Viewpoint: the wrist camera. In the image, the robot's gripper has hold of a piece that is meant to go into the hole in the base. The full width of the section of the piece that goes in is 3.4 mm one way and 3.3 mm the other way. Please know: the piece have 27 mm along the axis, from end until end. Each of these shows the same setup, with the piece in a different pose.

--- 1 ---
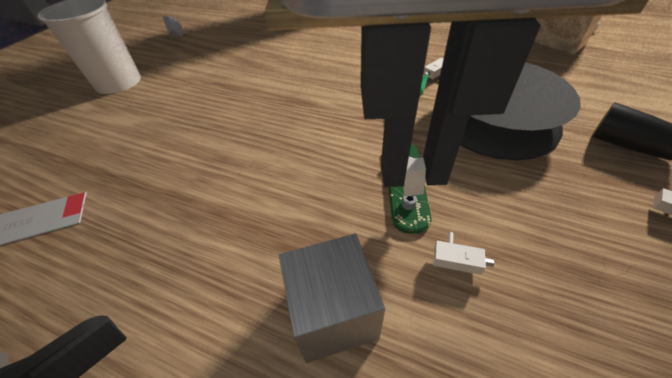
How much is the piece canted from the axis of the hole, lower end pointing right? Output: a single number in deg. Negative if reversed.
5
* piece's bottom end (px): (412, 194)
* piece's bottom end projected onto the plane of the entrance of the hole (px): (412, 197)
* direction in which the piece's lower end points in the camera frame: [0.17, 0.56, 0.81]

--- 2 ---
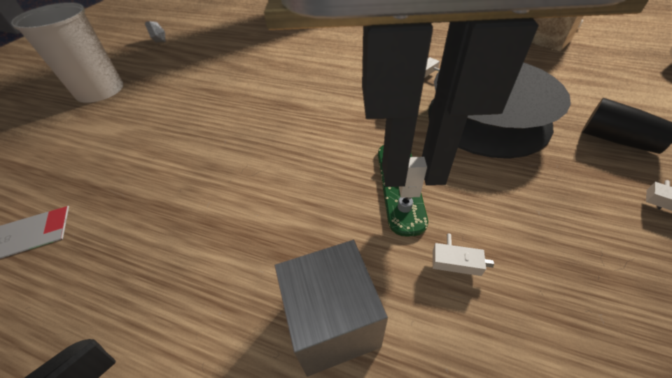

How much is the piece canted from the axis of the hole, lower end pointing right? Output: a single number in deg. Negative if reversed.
0
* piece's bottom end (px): (408, 197)
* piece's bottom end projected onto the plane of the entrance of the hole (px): (408, 199)
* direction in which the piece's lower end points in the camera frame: [0.04, 0.66, 0.75]
